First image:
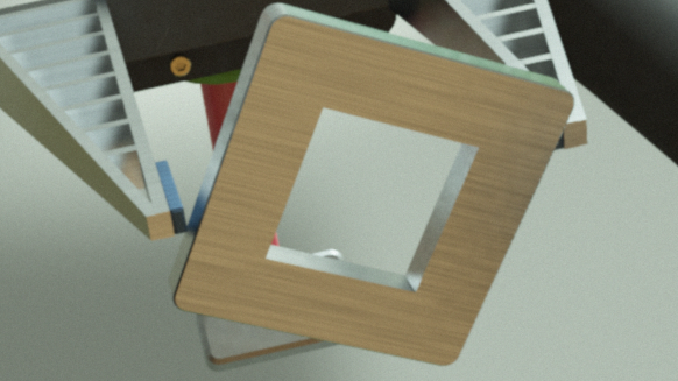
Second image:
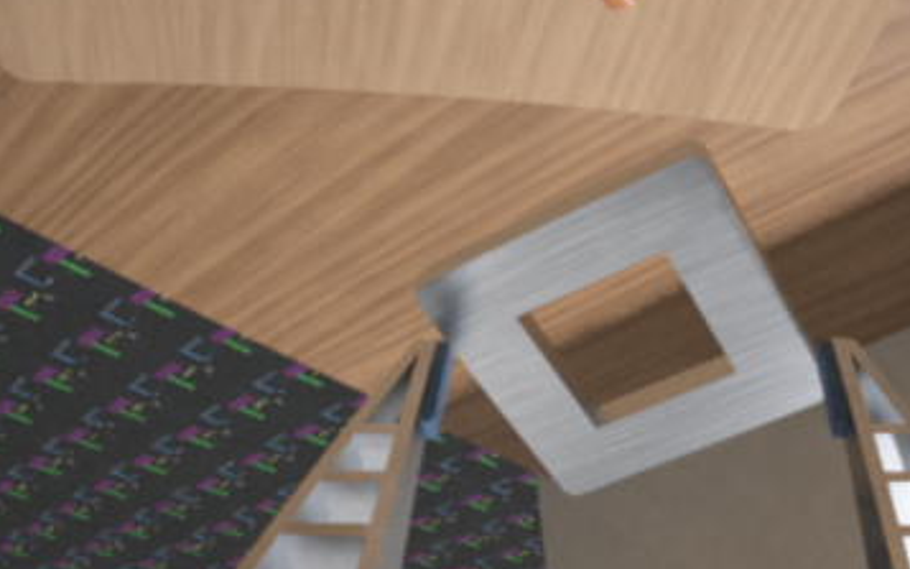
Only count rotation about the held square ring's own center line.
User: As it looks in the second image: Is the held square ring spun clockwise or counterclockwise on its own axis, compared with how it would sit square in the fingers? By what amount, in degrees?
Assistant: Counterclockwise, 28°
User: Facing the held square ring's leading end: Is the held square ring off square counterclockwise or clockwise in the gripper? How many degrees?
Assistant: Clockwise, 28°
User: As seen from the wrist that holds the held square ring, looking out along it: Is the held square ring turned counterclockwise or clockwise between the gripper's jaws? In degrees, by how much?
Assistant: Counterclockwise, 28°
